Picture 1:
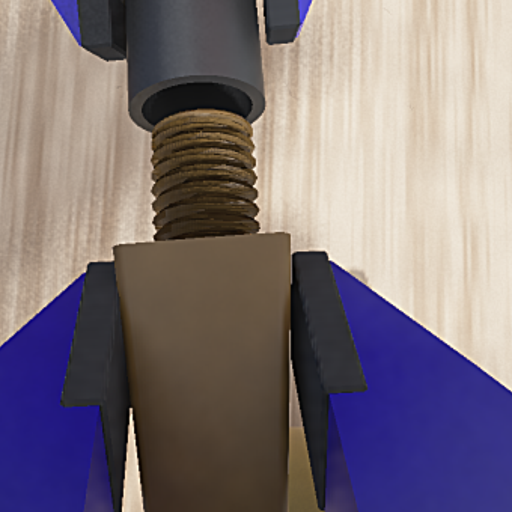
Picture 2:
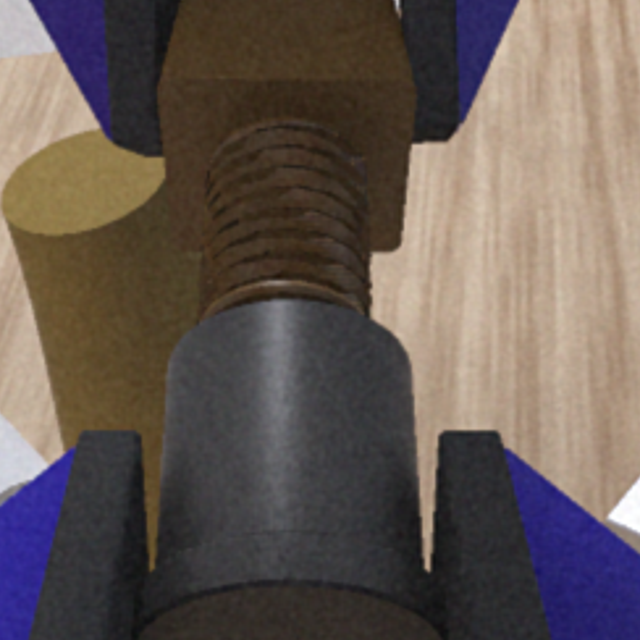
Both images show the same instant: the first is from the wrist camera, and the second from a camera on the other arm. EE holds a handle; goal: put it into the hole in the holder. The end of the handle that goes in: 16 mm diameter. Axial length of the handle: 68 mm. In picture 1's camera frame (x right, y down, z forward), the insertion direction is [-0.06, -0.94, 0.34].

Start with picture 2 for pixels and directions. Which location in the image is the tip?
[284, 344]
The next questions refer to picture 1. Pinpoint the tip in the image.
[201, 131]
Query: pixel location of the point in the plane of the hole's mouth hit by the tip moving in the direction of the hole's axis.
[200, 109]
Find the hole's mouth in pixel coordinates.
[197, 109]
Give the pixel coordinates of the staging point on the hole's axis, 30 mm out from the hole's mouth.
[208, 299]
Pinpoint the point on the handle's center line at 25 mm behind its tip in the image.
[209, 290]
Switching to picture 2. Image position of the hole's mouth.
[289, 377]
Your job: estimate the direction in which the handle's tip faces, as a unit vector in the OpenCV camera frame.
[-0.01, 0.81, -0.59]
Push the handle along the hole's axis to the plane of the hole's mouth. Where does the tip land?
[284, 378]
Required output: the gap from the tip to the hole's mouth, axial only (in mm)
3.7
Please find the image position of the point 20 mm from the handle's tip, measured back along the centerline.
[286, 179]
